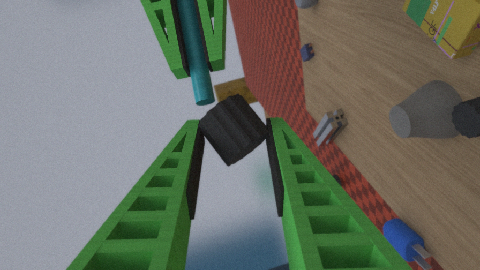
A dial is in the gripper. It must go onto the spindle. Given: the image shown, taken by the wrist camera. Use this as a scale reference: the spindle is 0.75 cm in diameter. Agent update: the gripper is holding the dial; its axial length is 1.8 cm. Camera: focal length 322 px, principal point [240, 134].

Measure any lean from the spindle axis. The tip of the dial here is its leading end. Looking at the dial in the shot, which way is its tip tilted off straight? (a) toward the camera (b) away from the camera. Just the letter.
b
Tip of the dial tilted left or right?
Left
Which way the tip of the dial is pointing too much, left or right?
It points too much to the left.
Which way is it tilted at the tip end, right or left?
left
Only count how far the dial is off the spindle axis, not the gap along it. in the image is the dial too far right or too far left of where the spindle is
too far right
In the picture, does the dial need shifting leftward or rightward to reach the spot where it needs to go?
It needs shifting leftward.
